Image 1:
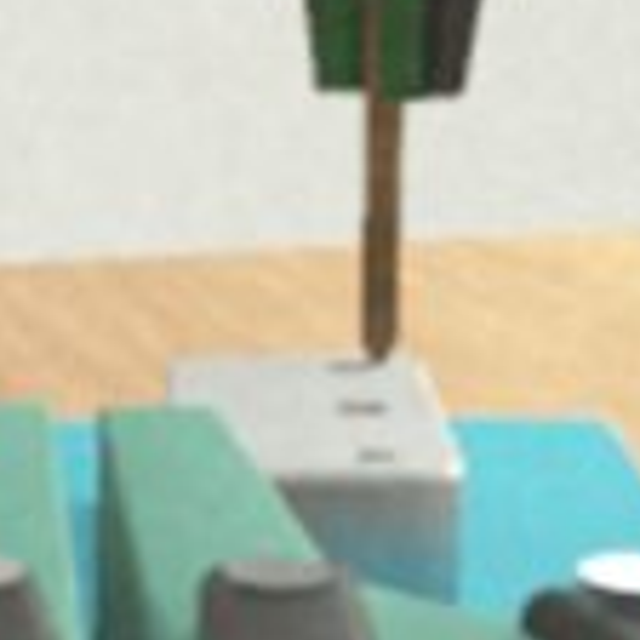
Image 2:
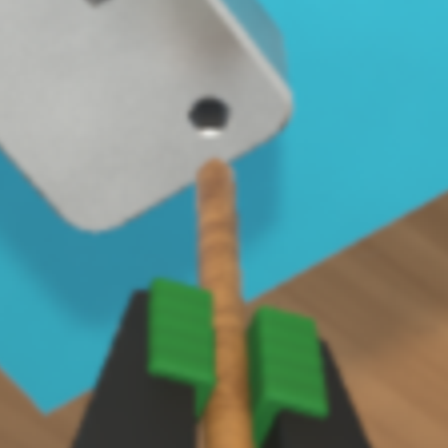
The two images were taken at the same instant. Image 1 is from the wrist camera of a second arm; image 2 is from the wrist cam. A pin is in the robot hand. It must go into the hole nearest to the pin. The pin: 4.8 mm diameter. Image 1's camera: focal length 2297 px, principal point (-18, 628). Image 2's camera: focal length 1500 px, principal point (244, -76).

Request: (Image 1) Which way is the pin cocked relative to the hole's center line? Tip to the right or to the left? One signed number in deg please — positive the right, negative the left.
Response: 0
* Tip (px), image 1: (377, 363)
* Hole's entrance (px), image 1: (373, 455)
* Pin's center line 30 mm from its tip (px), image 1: (384, 108)
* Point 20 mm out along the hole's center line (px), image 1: (377, 292)
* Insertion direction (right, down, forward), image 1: [0.03, 0.95, 0.32]
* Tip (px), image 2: (214, 164)
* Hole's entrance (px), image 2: (209, 116)
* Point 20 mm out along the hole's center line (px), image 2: (213, 203)
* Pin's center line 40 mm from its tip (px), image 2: (225, 381)
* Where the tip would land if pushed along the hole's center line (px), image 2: (212, 116)
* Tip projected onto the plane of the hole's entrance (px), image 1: (375, 456)
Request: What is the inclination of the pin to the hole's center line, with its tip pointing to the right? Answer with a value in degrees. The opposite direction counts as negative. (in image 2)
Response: 0
